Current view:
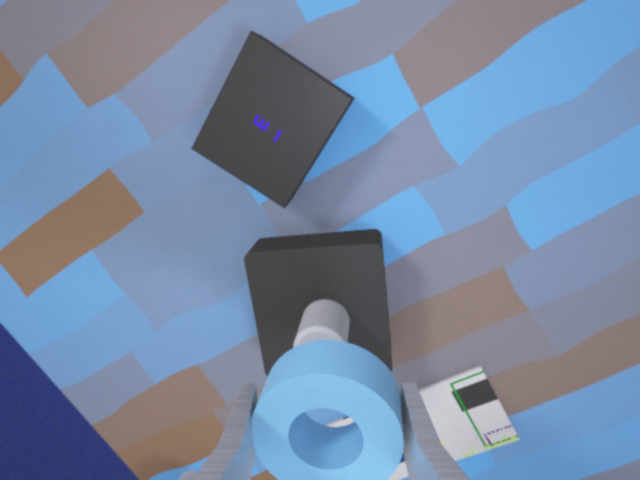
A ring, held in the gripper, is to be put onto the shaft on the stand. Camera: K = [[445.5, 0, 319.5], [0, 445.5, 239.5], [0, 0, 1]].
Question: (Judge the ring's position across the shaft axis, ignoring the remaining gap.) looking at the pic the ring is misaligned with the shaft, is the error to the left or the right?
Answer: to the right
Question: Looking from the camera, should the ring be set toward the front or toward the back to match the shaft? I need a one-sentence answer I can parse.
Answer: It should be set toward the back.
